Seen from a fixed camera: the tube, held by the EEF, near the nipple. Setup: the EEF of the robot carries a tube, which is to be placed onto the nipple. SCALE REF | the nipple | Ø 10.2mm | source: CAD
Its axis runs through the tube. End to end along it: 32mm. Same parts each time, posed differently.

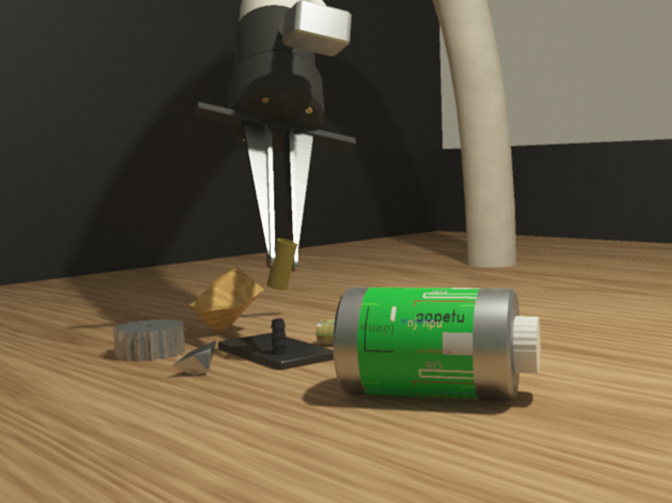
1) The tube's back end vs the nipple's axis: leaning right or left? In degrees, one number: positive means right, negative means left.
15

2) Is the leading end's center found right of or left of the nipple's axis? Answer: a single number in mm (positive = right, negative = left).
0.3
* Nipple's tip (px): [277, 319]
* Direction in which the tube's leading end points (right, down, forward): [-0.23, 0.96, 0.15]
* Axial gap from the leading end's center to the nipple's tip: 22.0 mm

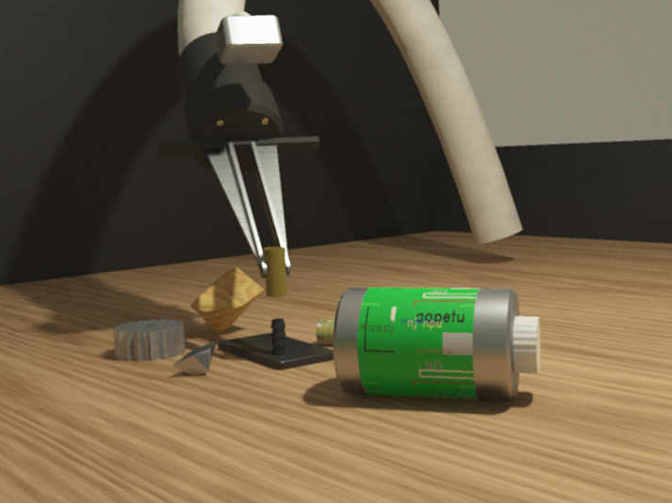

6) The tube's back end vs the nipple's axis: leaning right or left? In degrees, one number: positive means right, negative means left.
0

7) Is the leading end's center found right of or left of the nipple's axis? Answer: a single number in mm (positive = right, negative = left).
0.0
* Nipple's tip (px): [277, 319]
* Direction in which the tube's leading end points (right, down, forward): [0.04, 0.99, 0.10]
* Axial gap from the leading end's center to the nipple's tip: 16.6 mm

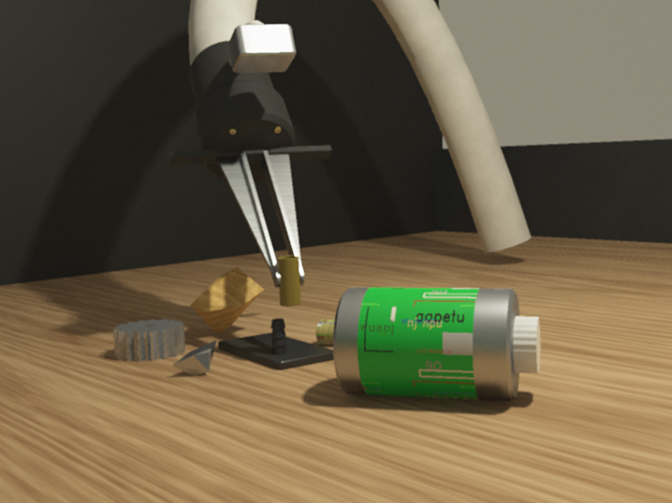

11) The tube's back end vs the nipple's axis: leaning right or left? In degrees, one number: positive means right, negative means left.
0

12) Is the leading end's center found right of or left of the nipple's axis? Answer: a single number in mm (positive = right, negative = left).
9.0
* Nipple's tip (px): [277, 319]
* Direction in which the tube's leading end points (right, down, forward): [0.04, 0.99, 0.14]
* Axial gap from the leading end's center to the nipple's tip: 10.4 mm

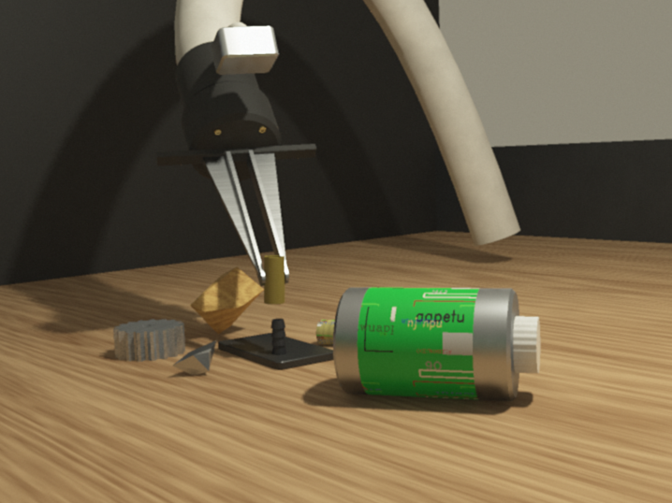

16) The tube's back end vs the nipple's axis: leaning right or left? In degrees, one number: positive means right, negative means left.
3

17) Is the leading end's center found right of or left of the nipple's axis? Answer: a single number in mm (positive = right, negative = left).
-1.8
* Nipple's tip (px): [277, 319]
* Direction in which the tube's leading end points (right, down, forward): [0.00, 1.00, 0.09]
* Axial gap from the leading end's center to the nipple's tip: 10.4 mm

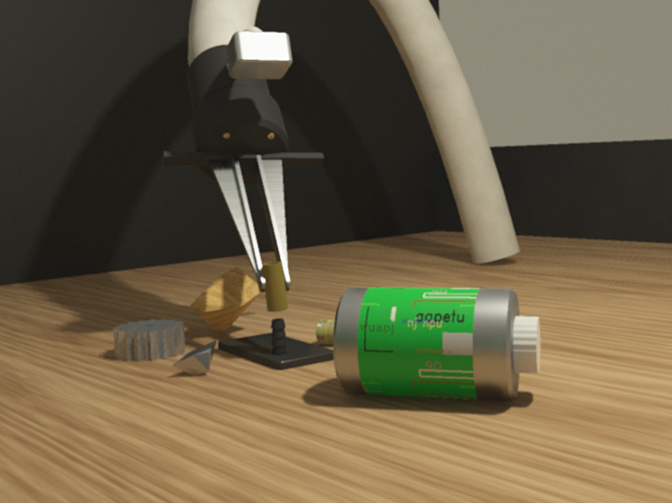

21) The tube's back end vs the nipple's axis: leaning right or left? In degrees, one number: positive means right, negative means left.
-4

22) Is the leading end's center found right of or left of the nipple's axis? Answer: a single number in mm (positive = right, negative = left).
0.2
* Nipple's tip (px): [277, 319]
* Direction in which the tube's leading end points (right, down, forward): [0.11, 0.99, 0.11]
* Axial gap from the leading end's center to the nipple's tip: 5.9 mm

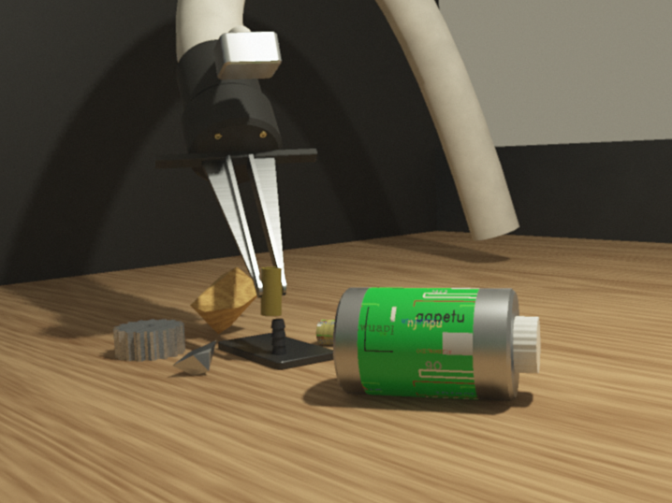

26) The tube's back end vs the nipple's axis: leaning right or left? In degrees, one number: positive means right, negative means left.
3

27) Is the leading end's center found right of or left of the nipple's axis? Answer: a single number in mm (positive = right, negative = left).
-4.3
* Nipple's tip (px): [277, 319]
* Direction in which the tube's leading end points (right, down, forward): [-0.02, 1.00, 0.08]
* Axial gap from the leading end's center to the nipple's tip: 3.1 mm
